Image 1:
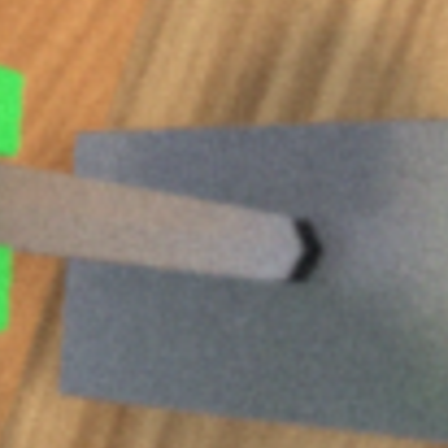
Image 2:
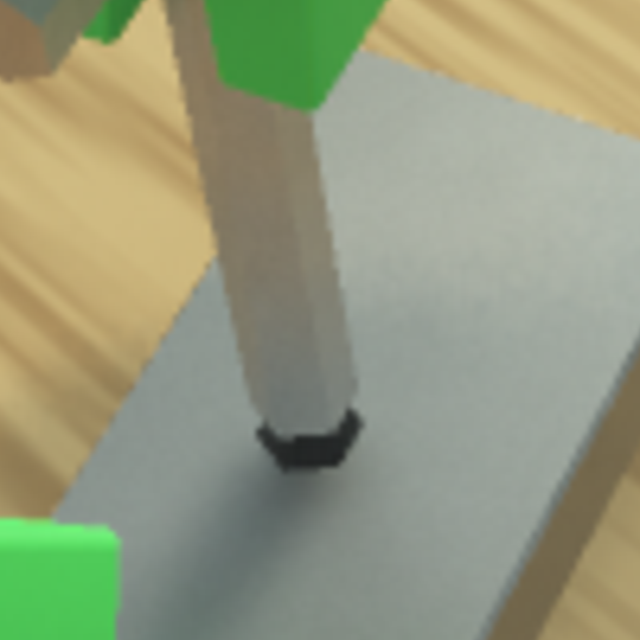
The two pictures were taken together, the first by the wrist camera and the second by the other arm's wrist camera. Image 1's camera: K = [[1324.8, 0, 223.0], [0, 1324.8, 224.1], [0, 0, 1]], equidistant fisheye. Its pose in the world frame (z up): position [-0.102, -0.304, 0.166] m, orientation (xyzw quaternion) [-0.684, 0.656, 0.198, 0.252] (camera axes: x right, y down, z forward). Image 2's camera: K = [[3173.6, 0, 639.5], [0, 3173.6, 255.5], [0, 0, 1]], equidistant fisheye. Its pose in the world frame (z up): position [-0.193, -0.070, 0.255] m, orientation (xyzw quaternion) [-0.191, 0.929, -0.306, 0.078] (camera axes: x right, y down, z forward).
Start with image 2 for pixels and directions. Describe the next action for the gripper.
It's lined up and straight, so push it straight in.
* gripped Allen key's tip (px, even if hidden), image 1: (273, 248)
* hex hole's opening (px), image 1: (292, 250)
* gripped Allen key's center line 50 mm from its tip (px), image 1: (11, 208)
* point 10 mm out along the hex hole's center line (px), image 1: (250, 245)
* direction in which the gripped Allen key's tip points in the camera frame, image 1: [0.58, 0.10, 0.81]
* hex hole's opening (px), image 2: (309, 429)
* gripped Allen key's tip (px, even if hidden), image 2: (305, 400)
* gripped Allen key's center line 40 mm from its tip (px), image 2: (248, 110)
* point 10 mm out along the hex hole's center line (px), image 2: (297, 366)
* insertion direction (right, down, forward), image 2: [0.03, 0.60, 0.80]
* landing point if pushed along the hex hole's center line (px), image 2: (310, 429)
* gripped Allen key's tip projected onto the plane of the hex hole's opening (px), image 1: (293, 251)
